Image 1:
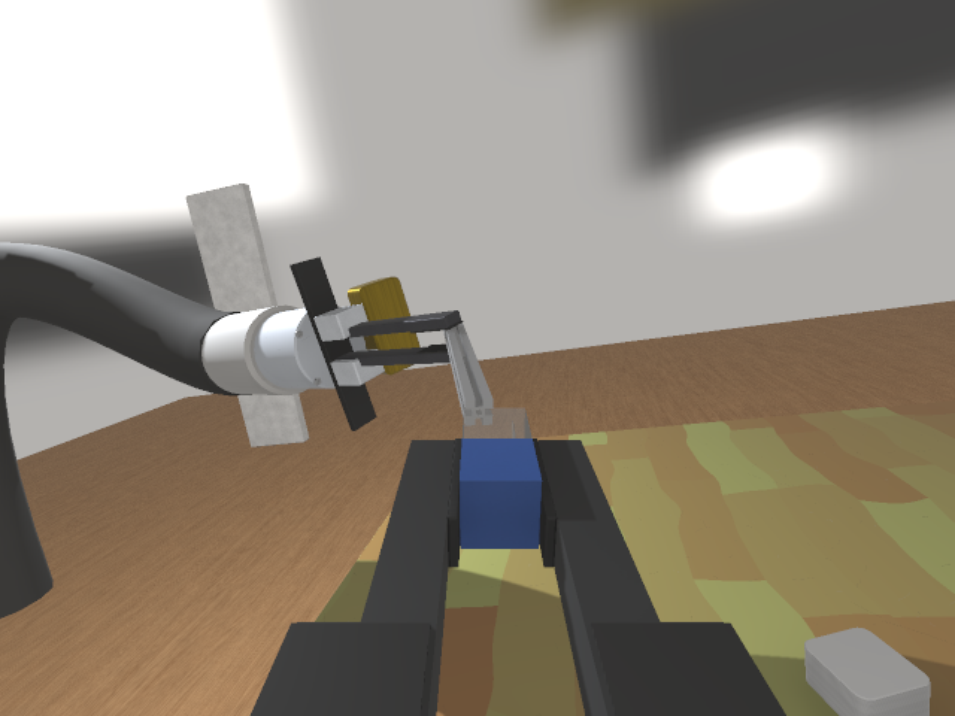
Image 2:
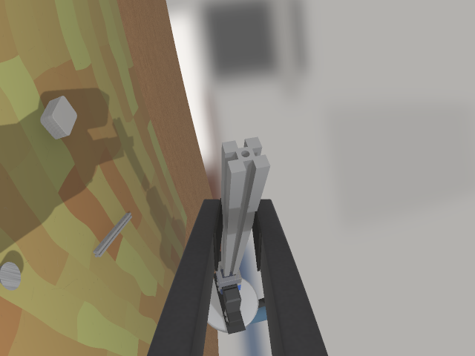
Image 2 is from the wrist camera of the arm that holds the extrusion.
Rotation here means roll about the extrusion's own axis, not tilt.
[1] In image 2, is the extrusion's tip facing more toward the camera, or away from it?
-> Away
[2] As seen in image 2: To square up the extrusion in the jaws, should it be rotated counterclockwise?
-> No
